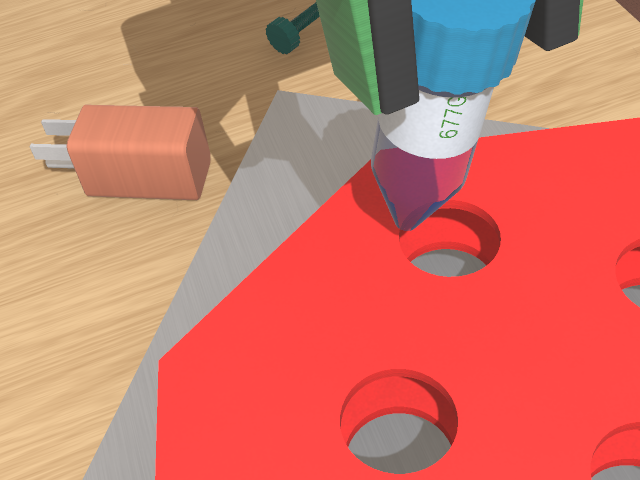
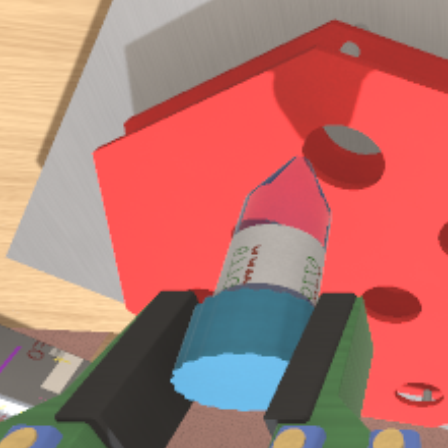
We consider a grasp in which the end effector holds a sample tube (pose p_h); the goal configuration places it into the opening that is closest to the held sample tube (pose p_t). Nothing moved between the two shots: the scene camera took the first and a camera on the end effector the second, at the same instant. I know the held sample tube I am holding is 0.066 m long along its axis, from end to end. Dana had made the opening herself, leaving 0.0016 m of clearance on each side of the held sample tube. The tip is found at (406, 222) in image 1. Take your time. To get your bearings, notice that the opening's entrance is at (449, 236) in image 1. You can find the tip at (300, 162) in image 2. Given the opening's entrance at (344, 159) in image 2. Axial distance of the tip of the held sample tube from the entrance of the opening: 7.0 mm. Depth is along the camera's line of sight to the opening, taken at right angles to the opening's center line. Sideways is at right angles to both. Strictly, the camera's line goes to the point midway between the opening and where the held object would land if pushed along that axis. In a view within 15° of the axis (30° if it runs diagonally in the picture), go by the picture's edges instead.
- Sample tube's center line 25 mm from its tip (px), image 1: (423, 146)
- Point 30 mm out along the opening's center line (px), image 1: (453, 145)
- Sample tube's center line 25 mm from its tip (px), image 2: (284, 229)
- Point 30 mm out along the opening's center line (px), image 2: (313, 229)
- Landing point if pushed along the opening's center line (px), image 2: (308, 148)
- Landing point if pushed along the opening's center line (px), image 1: (406, 241)

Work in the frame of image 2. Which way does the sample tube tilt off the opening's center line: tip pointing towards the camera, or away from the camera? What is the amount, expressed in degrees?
1 degree towards

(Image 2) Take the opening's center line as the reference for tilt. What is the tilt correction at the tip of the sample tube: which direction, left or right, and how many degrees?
Right, 9°

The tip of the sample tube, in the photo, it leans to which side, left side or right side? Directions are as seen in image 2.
left

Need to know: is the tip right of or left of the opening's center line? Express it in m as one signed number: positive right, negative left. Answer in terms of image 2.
-0.010

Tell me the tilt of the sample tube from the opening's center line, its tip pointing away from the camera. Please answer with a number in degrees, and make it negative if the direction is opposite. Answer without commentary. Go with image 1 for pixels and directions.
1

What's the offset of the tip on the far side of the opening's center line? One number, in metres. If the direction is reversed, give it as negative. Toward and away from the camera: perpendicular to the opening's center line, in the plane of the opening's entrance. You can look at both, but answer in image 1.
-0.002

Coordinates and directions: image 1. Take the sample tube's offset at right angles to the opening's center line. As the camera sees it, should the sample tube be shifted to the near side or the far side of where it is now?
the far side
